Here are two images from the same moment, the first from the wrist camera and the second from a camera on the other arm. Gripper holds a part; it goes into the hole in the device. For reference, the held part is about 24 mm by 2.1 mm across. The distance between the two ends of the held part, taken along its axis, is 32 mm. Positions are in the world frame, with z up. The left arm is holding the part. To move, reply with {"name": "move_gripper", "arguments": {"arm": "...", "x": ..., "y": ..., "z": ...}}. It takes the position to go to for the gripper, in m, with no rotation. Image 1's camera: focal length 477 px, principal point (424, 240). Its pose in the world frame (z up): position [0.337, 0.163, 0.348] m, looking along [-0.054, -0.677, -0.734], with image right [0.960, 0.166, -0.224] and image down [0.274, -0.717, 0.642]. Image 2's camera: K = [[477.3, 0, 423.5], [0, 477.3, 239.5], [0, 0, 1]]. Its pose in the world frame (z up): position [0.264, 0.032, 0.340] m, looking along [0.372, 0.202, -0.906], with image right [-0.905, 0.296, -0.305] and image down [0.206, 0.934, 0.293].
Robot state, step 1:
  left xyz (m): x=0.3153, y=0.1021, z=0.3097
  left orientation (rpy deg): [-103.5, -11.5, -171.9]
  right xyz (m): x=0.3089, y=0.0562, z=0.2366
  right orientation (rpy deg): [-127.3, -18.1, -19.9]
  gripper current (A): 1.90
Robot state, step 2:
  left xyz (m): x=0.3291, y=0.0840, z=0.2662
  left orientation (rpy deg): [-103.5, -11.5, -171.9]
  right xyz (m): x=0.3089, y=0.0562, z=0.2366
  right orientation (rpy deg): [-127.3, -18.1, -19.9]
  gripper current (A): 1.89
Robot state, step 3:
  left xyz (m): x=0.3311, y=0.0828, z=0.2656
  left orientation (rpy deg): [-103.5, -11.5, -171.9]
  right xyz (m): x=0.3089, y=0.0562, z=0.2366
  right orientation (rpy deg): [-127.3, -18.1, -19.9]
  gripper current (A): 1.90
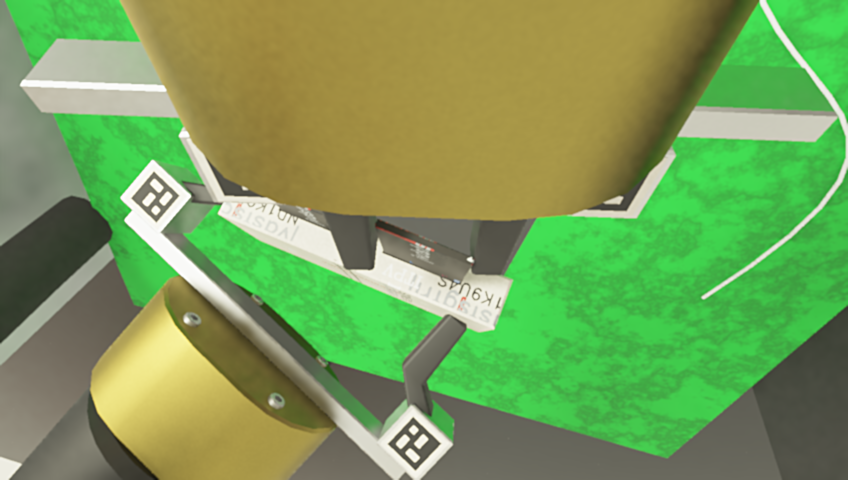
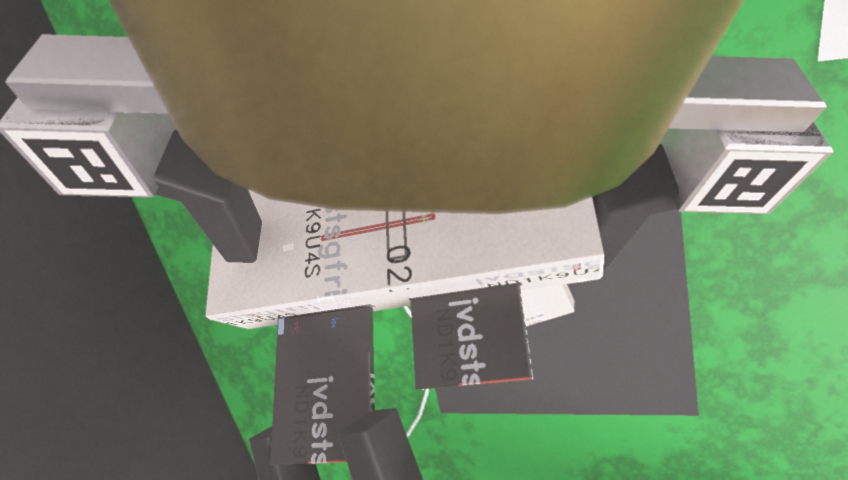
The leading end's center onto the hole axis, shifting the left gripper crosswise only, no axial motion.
{"name": "move_gripper", "arguments": {"arm": "left", "x": 0.3311, "y": 0.0829, "z": 0.2655}}
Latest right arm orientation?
[-127.3, -18.1, -19.9]
